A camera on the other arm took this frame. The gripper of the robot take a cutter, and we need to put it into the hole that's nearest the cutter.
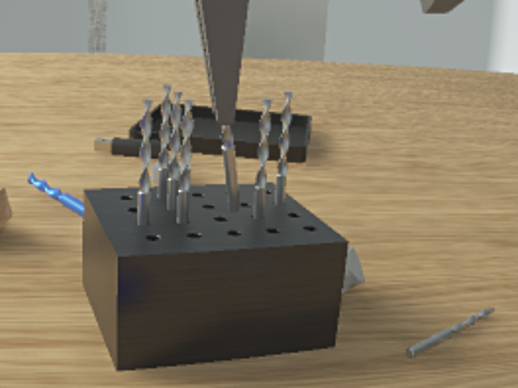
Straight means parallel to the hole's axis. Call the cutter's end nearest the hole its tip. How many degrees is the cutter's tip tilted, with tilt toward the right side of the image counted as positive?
7.9°
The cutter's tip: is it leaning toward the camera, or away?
away
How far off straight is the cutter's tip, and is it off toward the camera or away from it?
18.9°, away from the camera
